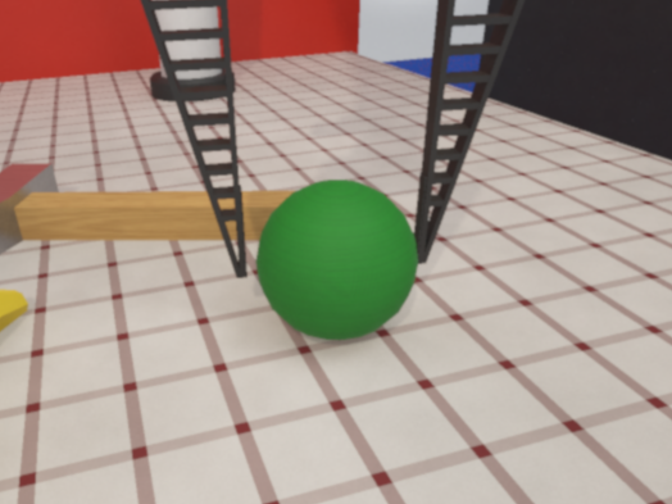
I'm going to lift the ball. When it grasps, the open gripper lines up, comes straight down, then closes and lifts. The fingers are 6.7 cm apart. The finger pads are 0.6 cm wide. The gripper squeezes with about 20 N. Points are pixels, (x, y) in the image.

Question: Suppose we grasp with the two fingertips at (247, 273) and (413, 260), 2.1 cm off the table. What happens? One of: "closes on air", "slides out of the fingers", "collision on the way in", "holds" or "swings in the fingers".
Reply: holds
